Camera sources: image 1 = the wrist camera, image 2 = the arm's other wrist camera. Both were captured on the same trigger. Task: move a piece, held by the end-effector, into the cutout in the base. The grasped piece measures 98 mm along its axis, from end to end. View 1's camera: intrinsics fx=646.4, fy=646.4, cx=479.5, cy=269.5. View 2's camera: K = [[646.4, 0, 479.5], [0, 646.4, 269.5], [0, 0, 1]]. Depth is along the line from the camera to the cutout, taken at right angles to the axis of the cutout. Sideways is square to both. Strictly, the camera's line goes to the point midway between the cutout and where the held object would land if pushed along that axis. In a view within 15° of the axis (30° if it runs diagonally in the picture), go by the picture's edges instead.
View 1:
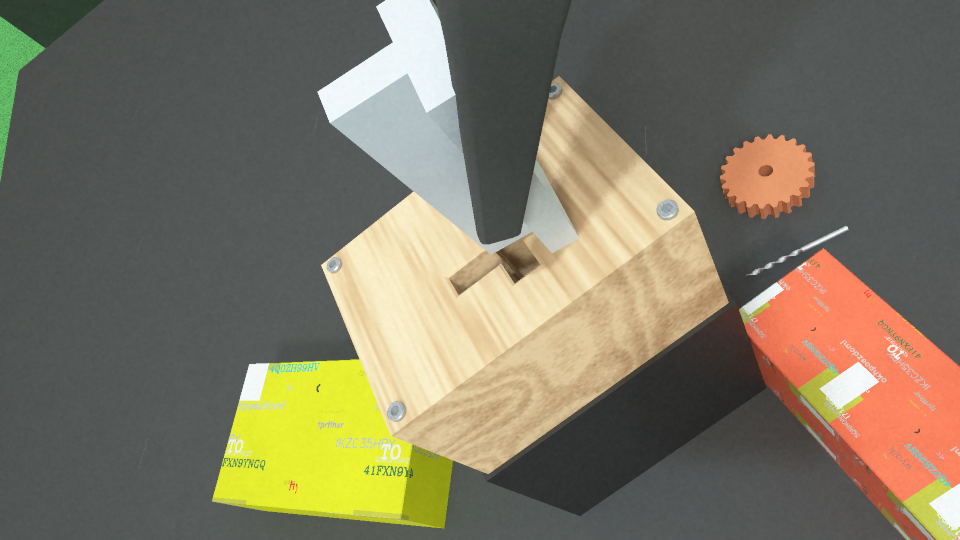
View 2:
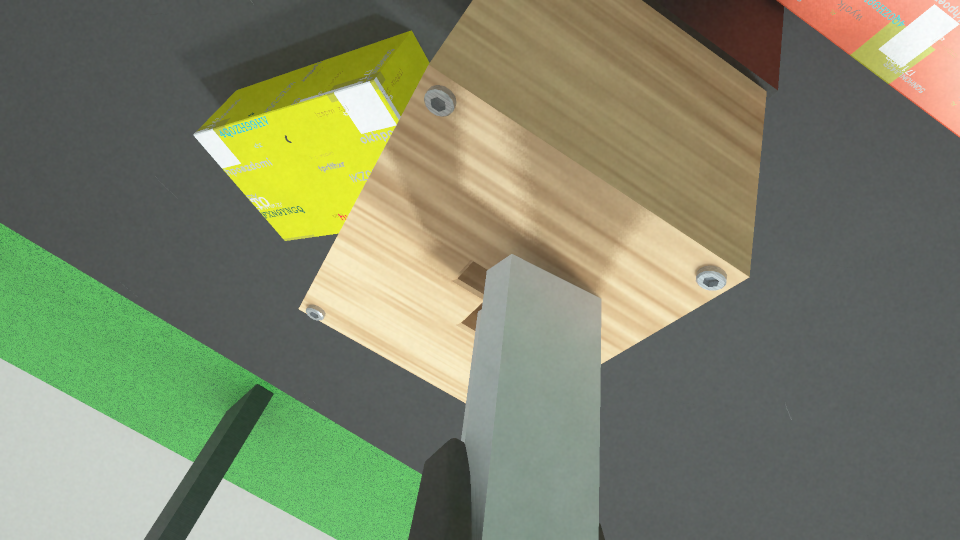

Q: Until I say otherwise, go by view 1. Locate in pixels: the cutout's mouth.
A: (485, 260)
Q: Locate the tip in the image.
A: (522, 223)
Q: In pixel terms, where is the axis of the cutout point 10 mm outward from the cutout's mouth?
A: (471, 247)
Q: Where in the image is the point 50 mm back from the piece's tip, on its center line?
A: (469, 165)
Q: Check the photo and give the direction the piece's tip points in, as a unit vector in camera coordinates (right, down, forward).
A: [0.34, 0.24, 0.91]
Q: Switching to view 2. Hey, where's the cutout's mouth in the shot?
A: (493, 313)
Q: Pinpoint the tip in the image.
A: (522, 298)
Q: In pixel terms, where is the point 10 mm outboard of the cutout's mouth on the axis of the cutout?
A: (482, 341)
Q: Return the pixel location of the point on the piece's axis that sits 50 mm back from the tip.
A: (504, 498)
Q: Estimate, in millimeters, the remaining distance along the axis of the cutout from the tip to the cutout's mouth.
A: 3.9 mm
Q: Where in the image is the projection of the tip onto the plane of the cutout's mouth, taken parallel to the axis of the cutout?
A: (526, 286)
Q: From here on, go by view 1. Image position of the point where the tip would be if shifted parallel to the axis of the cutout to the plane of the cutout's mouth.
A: (527, 229)
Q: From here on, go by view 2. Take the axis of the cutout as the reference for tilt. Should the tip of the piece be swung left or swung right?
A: It should be swung right.
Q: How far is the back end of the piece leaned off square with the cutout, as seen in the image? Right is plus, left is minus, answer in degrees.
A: 13°
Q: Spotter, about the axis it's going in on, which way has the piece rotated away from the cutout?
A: Clockwise
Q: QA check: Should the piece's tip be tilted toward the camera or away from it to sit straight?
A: The tip should be tilted 4° away from the camera.
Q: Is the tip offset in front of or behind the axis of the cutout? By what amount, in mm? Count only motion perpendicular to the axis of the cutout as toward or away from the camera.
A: in front, 16.9 mm
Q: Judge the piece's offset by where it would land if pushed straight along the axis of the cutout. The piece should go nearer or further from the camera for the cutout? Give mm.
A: Further, 16.9 mm.
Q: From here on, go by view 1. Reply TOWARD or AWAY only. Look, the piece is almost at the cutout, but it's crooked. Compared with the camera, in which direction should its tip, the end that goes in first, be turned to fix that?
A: TOWARD
